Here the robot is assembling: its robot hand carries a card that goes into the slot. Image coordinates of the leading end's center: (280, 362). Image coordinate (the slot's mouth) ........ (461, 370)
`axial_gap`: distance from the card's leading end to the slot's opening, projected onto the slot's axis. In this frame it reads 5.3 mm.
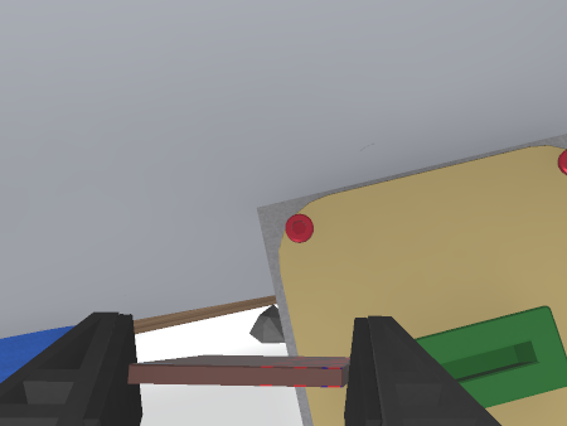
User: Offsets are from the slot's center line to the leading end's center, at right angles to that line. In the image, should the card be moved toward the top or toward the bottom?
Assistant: Bottom
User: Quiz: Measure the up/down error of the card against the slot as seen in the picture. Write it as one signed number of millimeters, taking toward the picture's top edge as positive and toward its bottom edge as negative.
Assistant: +1.0 mm
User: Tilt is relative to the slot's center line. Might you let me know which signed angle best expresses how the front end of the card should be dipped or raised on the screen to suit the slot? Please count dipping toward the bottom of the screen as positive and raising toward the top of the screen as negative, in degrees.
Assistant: +3°
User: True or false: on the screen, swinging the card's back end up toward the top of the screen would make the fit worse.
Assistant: False
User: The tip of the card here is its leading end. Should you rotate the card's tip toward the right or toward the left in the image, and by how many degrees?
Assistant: Toward the left, 4°
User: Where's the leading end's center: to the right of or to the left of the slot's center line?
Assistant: left
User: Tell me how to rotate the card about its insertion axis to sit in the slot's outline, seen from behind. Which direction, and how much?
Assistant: Counterclockwise, 15 degrees
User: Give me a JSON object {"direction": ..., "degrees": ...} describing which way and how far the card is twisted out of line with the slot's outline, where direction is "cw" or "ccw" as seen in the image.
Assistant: {"direction": "cw", "degrees": 15}
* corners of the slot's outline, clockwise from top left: (383, 378), (531, 340), (538, 361), (388, 400)
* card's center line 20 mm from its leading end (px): (255, 369)
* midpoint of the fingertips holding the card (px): (245, 366)
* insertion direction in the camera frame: [0.01, 0.30, 0.95]
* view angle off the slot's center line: 9°
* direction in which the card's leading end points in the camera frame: [0.07, 0.24, 0.97]
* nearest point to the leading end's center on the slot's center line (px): (466, 369)
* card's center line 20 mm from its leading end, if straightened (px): (266, 360)
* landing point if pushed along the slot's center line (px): (283, 363)
